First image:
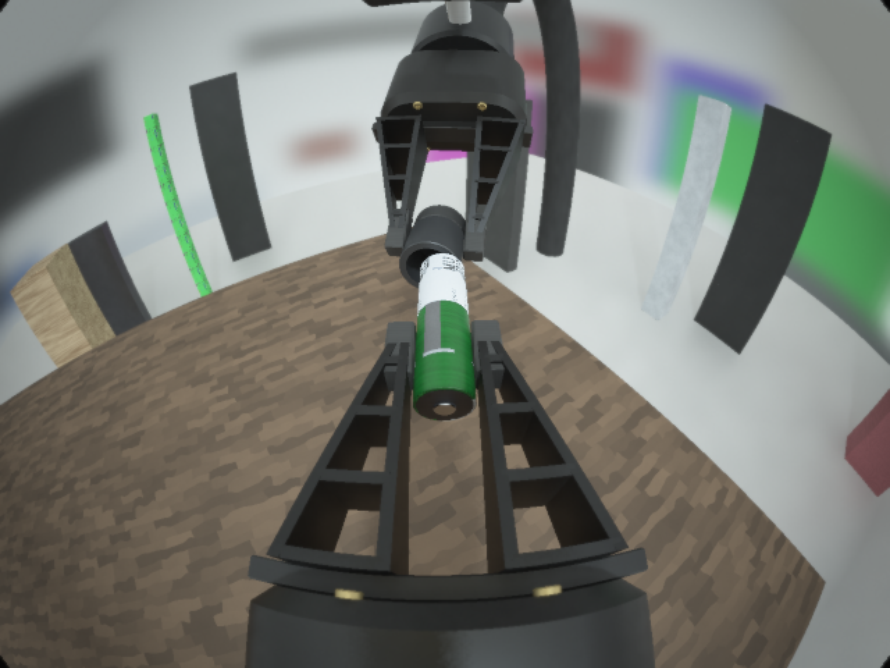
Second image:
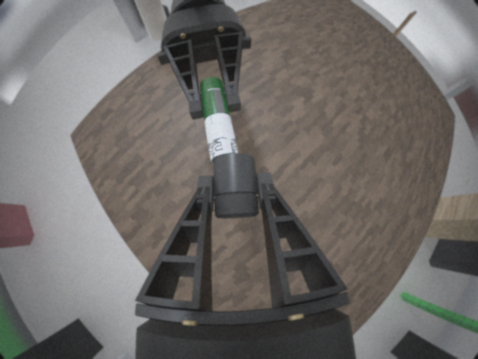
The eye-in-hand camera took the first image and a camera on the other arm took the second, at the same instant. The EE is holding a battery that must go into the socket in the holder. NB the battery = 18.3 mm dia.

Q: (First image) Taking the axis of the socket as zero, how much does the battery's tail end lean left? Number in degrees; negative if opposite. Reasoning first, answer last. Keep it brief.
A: Tip at [442, 271]
50 mm back along its center line: [443, 365]
If it were straight, that would be at [420, 367]
The difference has a component of 22.2 px right
At about 3.18 px/mm, that's 22.2 / 3.18 = 7.0 mm
Its tail end leans asin(7.0 / 50) = 8° that way, so its tip points left
Answer: -8

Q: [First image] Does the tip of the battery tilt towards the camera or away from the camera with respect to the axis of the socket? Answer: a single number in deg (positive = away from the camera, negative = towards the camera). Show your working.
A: If it were straight, the battery would be seen about 38° from end-on
It's seen about 35° from end-on
Its tail end leans 38 - 35 = 3° towards the camera, so its tip points away from the camera
Answer: 3
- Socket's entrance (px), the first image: [429, 268]
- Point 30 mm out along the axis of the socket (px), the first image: [415, 318]
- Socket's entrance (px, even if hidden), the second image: [234, 160]
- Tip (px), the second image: [224, 159]
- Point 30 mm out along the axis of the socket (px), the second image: [232, 120]
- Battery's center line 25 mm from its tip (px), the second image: [218, 125]
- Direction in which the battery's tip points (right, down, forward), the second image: [0.20, 0.96, -0.21]
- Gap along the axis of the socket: 1.4 mm
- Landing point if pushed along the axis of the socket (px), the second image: [225, 161]
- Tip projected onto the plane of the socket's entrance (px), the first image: [442, 269]
